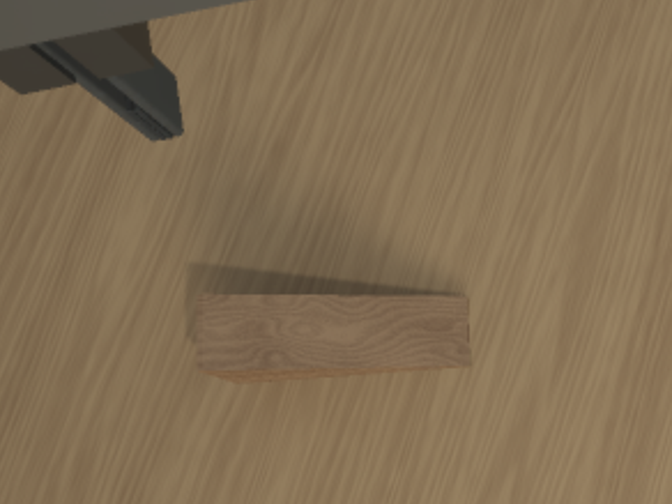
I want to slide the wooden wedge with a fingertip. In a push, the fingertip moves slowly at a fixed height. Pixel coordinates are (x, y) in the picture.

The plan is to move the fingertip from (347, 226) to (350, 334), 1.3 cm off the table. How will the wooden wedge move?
It slides, and turns clockwise by about 30° (seen from above).
